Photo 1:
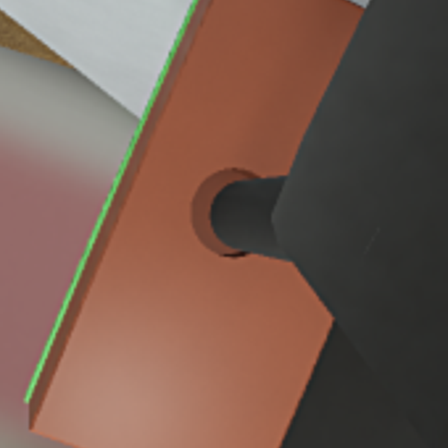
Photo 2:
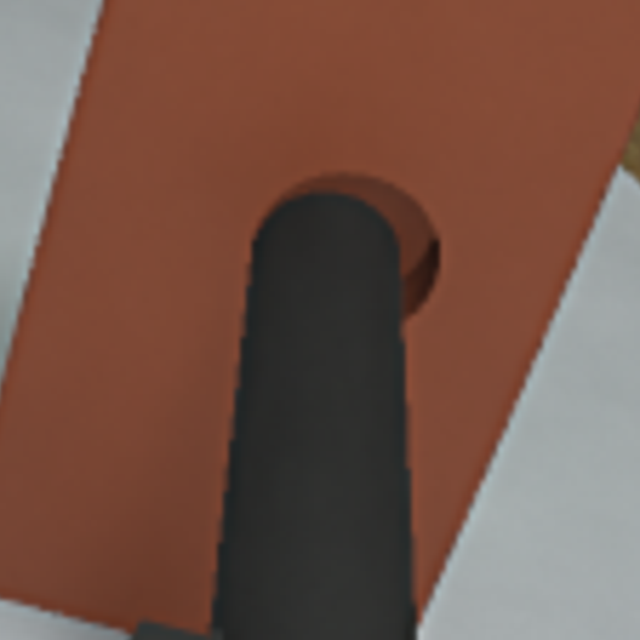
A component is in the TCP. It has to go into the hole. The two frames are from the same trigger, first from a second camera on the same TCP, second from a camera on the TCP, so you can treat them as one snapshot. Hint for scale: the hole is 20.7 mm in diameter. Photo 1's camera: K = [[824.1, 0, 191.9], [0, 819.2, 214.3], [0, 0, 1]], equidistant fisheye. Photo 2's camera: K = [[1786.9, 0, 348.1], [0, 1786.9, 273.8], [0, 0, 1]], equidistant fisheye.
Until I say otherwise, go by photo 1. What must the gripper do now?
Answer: Move the component 2.1 mm to the left. Then push it straight in.
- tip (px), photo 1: (244, 215)
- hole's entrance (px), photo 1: (234, 212)
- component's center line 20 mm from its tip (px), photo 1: (268, 216)
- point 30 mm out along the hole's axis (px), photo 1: (271, 214)
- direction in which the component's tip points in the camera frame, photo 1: [-0.19, -0.02, 0.98]
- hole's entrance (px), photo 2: (345, 258)
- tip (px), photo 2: (325, 258)
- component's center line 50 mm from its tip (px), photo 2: (316, 532)
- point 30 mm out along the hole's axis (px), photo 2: (343, 405)
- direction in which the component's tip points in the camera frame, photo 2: [0.00, -0.47, 0.88]
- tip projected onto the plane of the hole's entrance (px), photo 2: (325, 255)
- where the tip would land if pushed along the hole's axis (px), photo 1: (243, 215)
